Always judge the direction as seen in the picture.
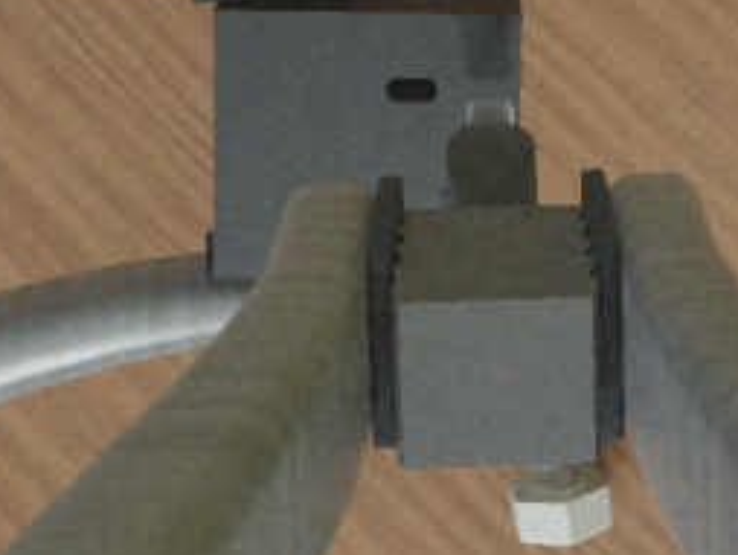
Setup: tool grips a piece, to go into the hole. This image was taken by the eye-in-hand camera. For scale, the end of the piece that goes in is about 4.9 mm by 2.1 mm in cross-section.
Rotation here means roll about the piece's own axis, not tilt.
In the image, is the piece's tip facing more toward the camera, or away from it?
Away
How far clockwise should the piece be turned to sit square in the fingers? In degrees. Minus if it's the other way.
0.0
